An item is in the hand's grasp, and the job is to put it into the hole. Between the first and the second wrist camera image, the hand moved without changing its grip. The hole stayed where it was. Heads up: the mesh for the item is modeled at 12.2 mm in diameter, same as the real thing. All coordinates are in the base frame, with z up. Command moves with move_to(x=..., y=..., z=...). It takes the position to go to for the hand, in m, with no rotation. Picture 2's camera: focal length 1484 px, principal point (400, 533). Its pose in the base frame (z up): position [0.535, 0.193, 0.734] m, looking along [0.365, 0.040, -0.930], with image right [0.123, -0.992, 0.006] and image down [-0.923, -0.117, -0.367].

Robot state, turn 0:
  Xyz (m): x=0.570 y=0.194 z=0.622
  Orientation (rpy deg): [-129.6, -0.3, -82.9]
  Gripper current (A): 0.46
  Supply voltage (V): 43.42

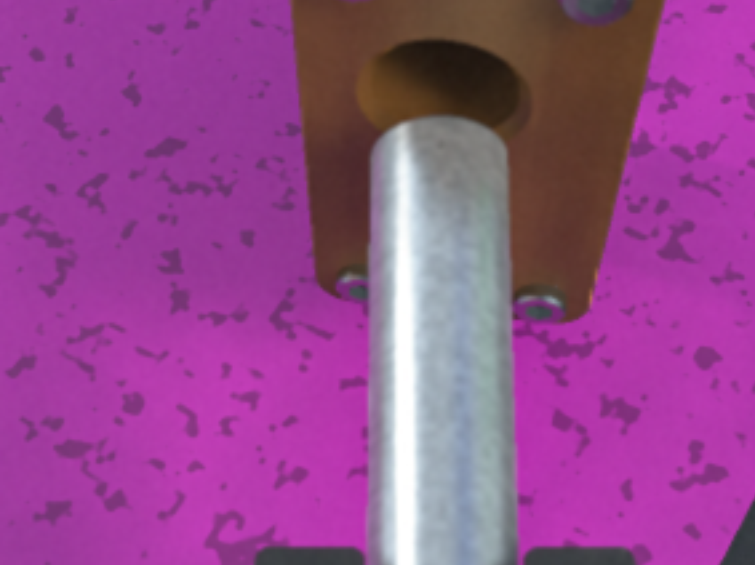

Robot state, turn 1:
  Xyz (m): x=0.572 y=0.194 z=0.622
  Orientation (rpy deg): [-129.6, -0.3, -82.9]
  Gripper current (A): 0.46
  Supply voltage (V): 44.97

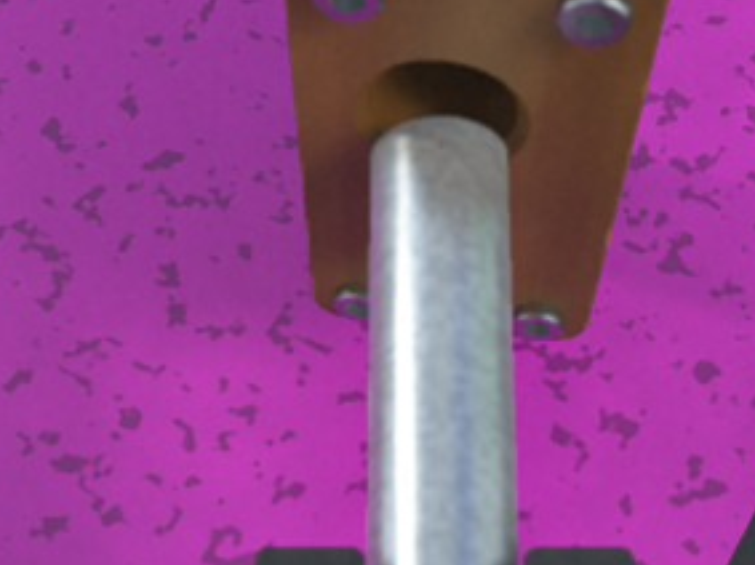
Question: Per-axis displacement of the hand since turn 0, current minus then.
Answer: x=0.002 y=0.000 z=0.000

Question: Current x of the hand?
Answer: 0.572 m

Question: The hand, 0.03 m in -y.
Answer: move_to(x=0.572, y=0.164, z=0.622)
